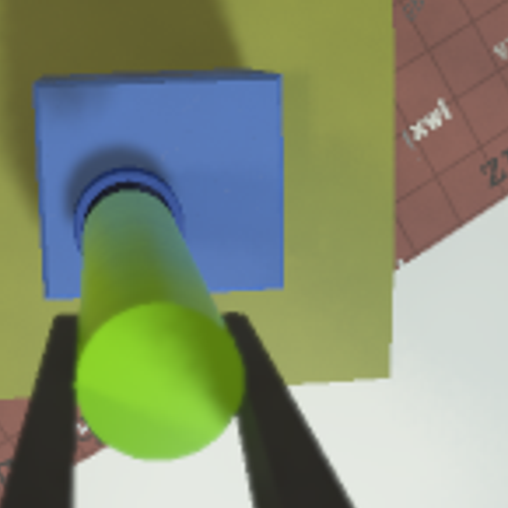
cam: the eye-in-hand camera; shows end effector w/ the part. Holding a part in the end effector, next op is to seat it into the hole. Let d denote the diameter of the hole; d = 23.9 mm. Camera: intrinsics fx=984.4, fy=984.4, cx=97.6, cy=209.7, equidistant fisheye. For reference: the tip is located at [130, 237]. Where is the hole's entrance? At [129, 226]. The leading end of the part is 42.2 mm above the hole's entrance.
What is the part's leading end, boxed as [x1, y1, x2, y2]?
[83, 190, 177, 283]

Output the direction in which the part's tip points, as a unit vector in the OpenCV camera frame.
[-0.01, -0.16, 0.99]

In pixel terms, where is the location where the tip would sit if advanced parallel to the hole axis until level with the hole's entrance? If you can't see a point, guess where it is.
[123, 205]

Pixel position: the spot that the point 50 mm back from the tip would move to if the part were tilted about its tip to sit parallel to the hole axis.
[142, 295]

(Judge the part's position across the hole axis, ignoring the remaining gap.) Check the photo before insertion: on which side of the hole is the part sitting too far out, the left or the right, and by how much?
The left, 1 mm

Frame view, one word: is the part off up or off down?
up
